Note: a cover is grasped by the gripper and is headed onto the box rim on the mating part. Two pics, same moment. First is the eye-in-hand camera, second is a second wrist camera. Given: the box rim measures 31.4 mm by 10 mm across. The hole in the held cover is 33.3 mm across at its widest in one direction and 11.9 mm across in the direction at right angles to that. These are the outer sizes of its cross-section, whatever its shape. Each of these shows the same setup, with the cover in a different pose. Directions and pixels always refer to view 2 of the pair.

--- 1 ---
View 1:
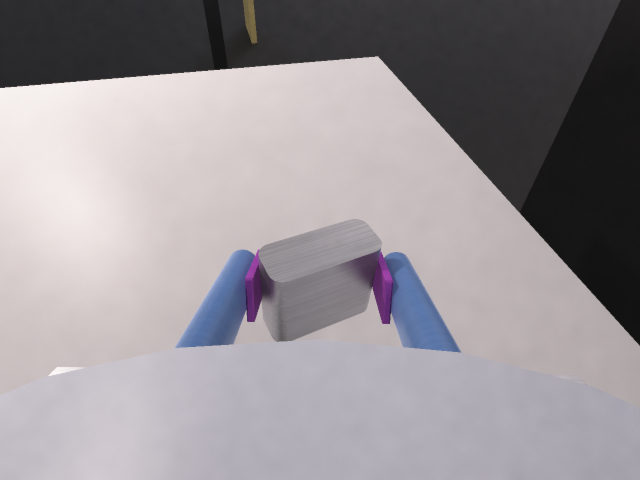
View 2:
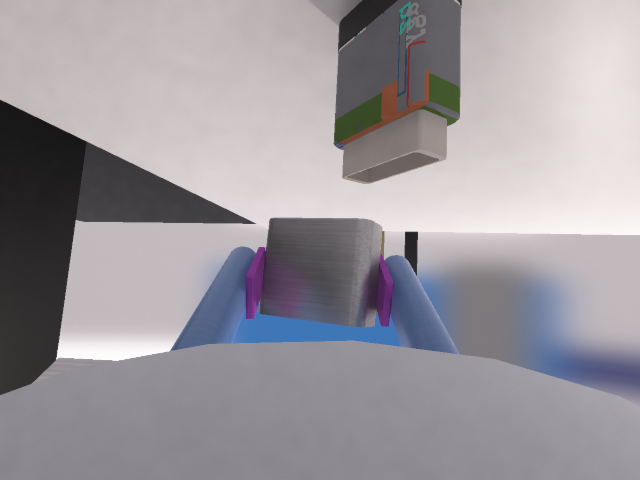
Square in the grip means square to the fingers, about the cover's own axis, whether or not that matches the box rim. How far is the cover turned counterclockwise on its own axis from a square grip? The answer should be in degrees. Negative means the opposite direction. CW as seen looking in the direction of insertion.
+27
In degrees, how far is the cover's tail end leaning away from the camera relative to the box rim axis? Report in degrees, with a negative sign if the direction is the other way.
0
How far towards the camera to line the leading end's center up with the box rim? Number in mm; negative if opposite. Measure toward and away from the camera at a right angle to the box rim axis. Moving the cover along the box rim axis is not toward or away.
+26.3
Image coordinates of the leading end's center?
[324, 222]
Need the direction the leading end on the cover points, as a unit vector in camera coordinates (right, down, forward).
[0.10, -0.99, 0.13]

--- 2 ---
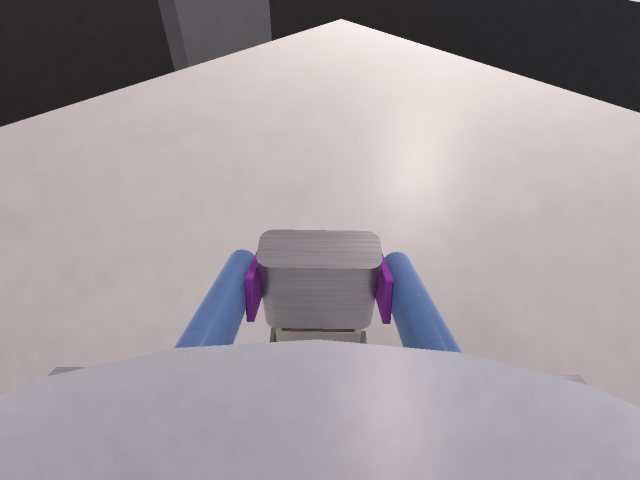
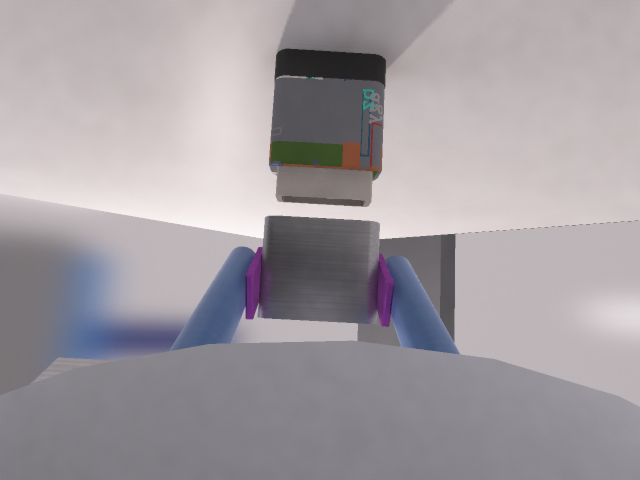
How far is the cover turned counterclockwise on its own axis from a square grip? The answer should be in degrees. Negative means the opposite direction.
0
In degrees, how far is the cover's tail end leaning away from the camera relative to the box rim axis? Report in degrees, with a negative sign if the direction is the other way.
0
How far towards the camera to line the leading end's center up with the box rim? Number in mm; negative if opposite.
0.0
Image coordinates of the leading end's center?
[322, 222]
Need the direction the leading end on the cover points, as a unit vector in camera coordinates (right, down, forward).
[0.05, -0.99, 0.14]

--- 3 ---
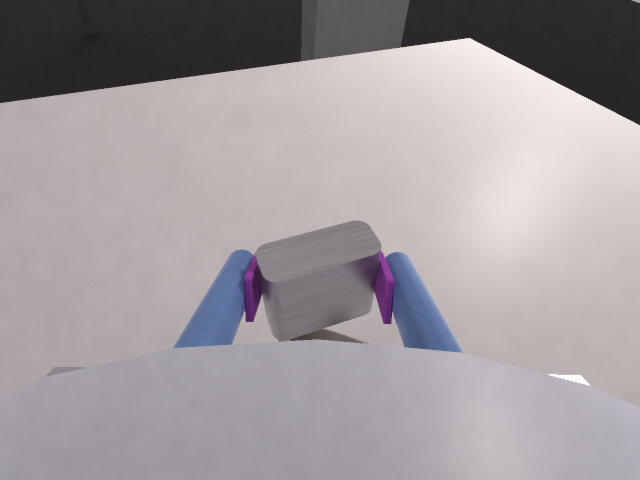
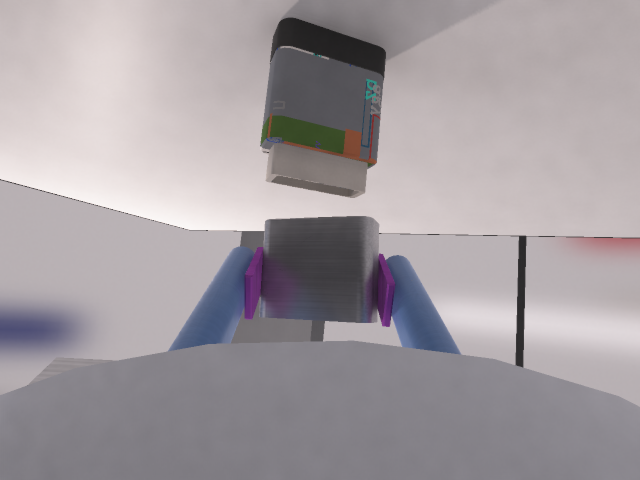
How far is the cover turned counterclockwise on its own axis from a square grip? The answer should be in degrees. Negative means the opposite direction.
+21
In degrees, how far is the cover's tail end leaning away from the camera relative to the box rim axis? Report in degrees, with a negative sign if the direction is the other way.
-1
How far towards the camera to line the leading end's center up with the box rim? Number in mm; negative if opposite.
+6.7
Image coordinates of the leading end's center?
[321, 222]
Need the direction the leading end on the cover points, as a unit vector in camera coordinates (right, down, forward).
[0.04, -0.99, 0.15]

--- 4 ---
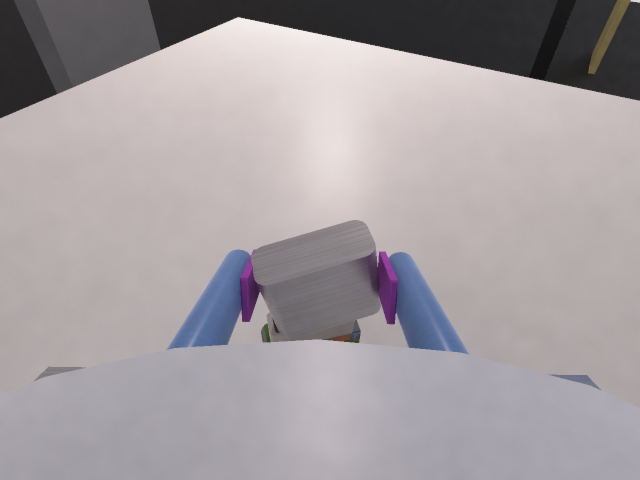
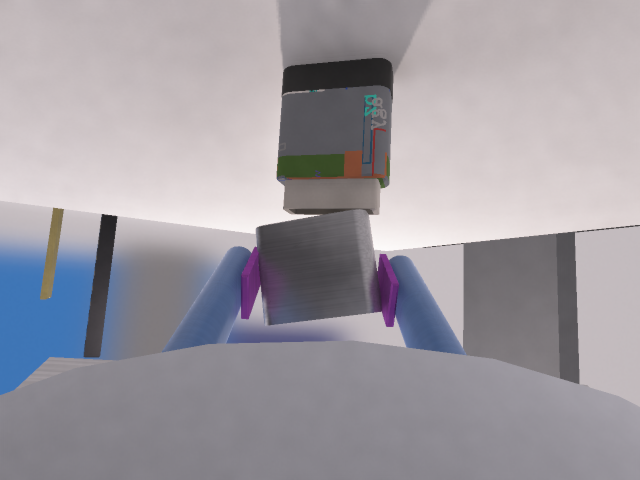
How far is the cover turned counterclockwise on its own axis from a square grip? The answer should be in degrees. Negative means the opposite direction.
+14
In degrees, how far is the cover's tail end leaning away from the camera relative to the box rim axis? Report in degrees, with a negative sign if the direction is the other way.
-2
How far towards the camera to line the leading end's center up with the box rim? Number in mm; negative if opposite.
+0.5
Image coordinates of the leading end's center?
[312, 222]
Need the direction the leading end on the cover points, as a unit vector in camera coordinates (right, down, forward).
[-0.12, -0.98, 0.18]

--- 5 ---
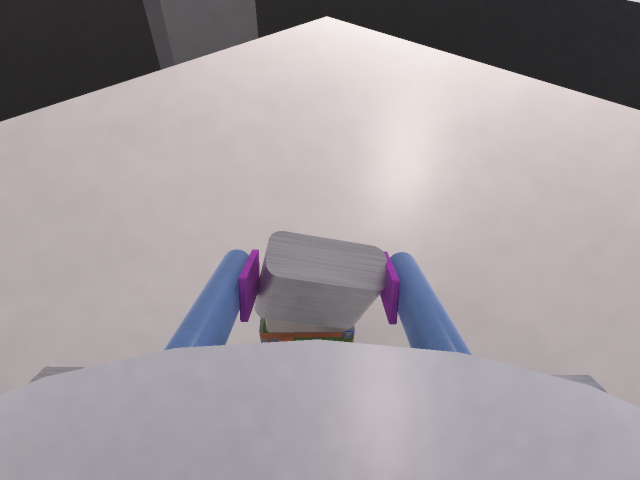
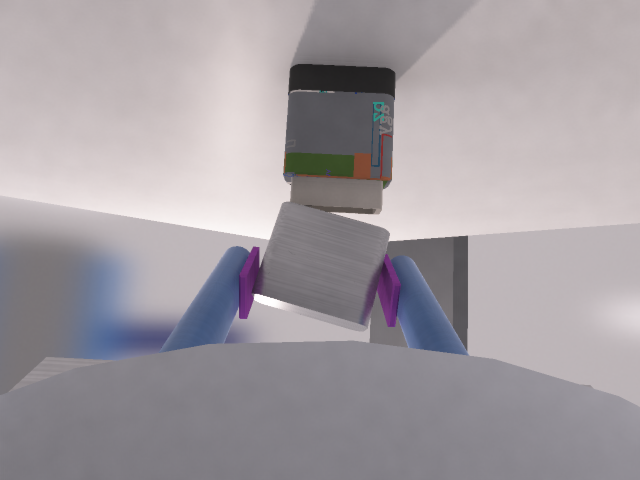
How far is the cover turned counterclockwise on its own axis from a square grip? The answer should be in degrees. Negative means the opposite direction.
-1
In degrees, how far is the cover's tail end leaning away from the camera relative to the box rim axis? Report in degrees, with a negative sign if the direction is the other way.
-12
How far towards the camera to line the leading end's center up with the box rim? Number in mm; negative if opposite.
-2.6
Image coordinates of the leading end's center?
[334, 223]
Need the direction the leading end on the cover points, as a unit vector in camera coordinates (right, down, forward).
[0.27, -0.91, 0.33]
